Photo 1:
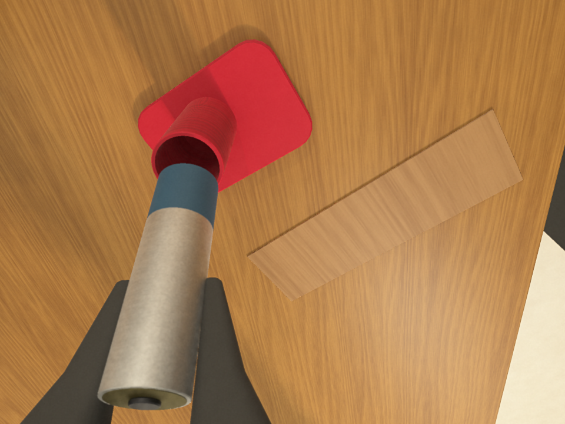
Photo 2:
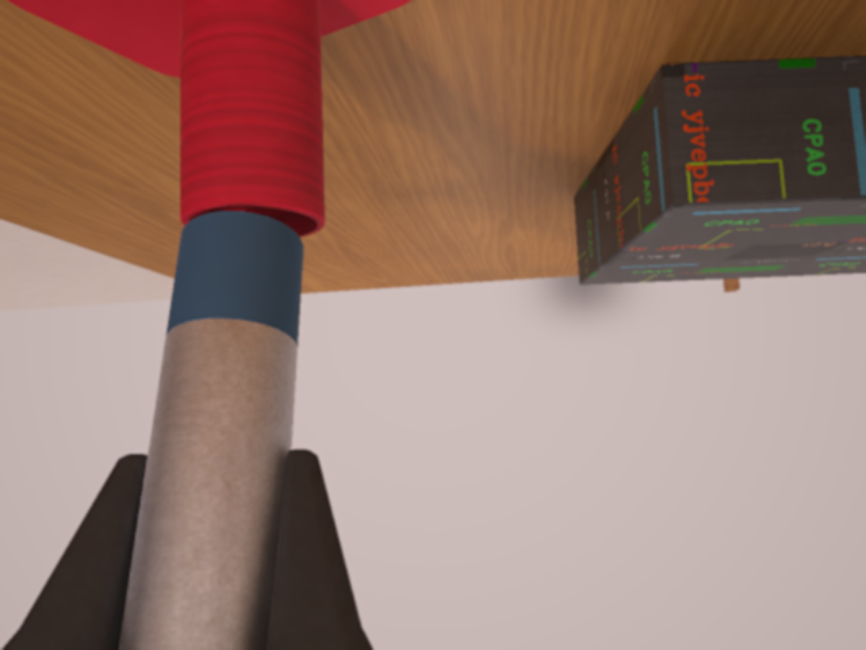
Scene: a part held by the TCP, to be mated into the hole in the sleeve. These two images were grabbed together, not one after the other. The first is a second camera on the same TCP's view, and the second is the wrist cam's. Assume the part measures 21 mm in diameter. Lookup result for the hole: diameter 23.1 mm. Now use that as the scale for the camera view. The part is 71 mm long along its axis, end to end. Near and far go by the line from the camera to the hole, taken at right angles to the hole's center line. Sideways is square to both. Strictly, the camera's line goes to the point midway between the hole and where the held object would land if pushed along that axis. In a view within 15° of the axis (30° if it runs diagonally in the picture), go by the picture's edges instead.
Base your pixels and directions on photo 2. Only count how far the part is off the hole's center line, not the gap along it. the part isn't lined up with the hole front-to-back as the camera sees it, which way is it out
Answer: forward, toward the camera

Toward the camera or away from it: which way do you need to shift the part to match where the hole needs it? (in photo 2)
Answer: Away

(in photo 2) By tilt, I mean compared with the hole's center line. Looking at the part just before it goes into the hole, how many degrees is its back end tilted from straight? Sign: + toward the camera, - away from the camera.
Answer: +18°

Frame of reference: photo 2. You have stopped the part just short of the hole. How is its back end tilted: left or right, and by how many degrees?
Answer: Left, 5°

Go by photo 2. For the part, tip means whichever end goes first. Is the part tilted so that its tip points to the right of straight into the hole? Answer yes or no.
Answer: yes

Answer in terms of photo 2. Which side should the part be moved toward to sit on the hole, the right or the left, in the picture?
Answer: right
